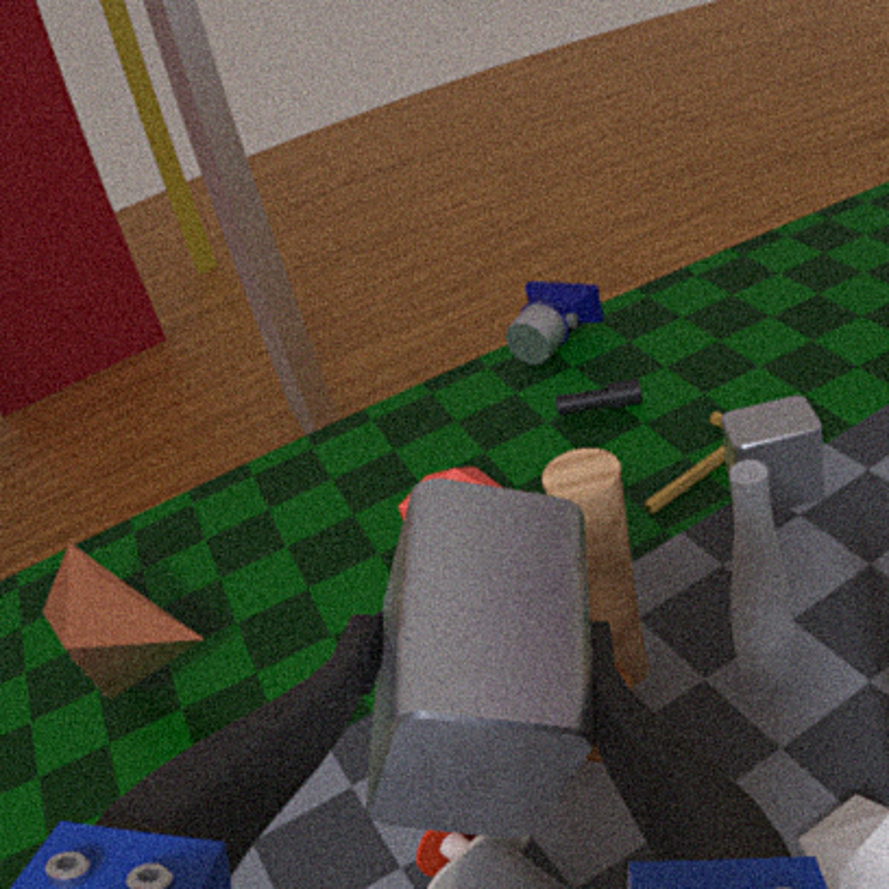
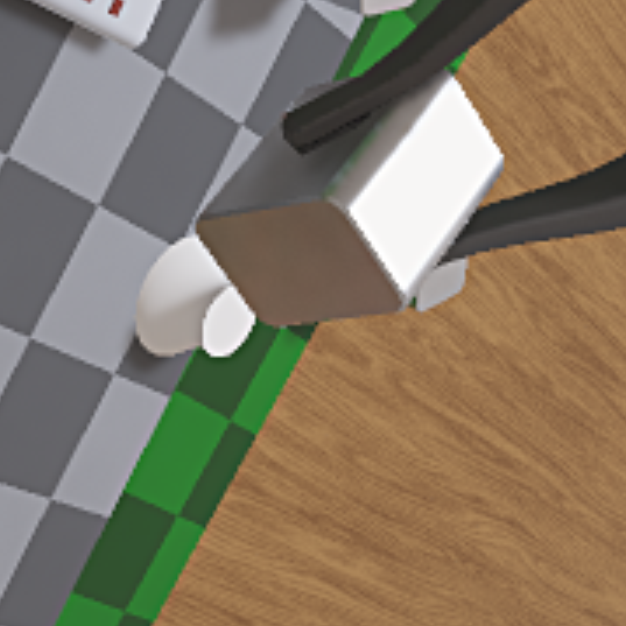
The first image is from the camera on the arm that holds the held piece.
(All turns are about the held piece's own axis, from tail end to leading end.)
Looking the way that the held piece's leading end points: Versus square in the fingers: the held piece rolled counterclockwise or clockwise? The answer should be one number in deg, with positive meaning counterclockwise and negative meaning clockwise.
-14
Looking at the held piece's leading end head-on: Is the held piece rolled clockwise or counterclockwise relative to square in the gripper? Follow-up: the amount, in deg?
Counterclockwise, 14°
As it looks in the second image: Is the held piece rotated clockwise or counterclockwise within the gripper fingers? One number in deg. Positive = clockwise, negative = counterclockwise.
-14
